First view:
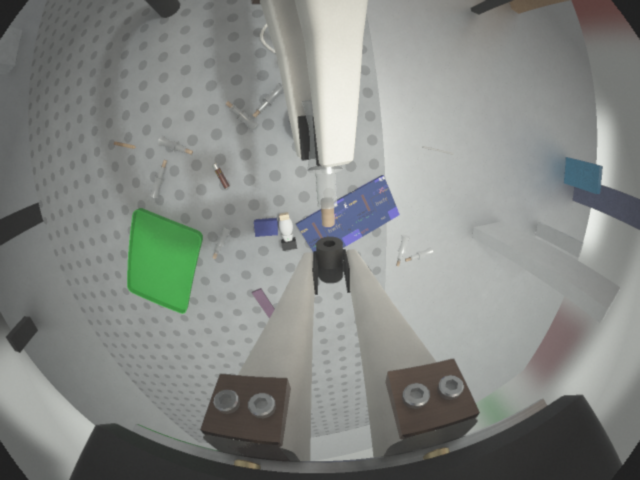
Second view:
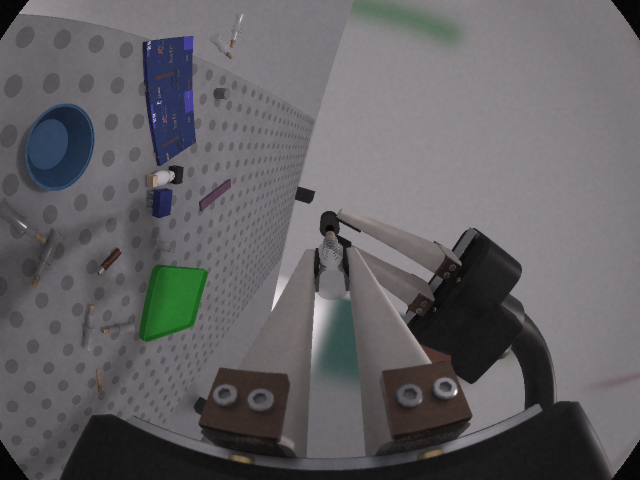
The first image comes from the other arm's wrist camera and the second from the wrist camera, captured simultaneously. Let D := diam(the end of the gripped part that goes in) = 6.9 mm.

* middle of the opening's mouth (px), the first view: (329, 243)
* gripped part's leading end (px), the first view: (328, 224)
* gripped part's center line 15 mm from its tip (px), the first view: (326, 198)
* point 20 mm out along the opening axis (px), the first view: (327, 211)
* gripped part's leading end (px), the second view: (330, 235)
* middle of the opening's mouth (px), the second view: (329, 229)
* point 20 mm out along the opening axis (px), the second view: (330, 239)
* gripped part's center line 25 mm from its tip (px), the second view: (330, 249)
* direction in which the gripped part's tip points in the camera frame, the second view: [0.02, -0.39, 0.92]
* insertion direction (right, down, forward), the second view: [0.02, -0.39, 0.92]
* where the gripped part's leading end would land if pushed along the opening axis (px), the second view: (329, 229)
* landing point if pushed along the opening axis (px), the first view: (329, 243)
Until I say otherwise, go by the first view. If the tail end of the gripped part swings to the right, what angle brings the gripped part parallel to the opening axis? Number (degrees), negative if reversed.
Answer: 0.0
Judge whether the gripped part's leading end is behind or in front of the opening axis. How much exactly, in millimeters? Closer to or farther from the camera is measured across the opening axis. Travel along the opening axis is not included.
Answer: 0.1 mm in front
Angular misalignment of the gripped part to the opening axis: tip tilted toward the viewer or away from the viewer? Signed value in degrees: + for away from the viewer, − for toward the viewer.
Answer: 0.0
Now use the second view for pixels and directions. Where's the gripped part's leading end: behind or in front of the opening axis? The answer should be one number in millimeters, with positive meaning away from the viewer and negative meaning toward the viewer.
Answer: 0.0
